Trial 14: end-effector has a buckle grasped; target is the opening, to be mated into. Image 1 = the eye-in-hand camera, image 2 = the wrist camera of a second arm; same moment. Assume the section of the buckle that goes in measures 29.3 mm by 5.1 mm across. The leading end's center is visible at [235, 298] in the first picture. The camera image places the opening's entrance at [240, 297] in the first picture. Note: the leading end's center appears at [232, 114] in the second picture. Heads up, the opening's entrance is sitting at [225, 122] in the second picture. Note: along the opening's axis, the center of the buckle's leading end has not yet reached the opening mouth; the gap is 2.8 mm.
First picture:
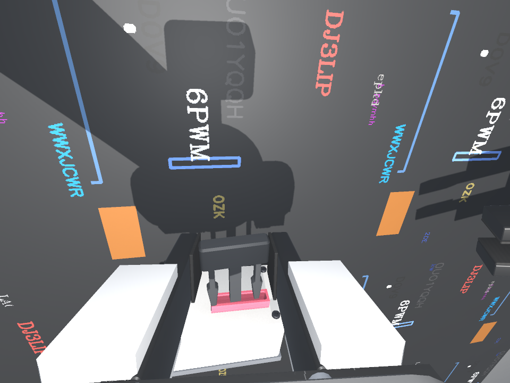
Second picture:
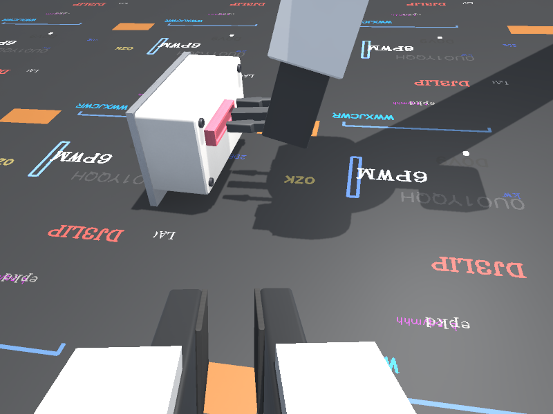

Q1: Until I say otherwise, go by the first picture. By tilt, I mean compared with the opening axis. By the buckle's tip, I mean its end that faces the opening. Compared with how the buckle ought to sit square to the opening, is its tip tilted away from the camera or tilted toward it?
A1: Away from the camera
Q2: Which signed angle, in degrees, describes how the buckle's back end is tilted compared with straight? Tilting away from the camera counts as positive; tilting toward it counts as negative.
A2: -4°
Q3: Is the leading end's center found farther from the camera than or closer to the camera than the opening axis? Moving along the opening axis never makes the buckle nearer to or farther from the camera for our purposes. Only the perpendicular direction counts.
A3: closer
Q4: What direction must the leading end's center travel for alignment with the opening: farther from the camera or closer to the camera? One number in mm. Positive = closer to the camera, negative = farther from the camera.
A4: -3
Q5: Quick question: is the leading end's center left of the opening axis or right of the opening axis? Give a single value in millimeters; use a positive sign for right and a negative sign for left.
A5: -3
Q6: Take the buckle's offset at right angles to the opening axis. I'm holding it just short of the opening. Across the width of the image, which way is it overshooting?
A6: To the left.
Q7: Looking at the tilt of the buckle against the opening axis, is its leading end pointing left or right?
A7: right
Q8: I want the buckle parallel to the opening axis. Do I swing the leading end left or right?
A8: left
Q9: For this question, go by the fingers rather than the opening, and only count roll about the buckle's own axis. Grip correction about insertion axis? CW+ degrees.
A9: +9°
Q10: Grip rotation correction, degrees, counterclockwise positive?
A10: -9°
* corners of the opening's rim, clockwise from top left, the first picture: [213, 295], [265, 290], [267, 299], [213, 304]
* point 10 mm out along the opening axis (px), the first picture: [241, 284]
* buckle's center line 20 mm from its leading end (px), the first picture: [234, 273]
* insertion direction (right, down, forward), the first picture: [-0.10, 0.88, 0.46]
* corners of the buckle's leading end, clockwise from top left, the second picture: [237, 98], [238, 106], [227, 132], [225, 123]
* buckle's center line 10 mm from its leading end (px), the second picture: [251, 114]
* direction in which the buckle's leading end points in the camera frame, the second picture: [-0.98, -0.02, 0.18]
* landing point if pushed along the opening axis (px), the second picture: [227, 114]
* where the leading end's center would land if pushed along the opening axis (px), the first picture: [234, 301]
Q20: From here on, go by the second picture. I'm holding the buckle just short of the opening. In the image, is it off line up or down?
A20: up
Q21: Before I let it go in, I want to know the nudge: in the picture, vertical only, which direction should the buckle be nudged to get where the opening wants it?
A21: Down
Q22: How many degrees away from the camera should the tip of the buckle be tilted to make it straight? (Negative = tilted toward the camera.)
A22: 2°
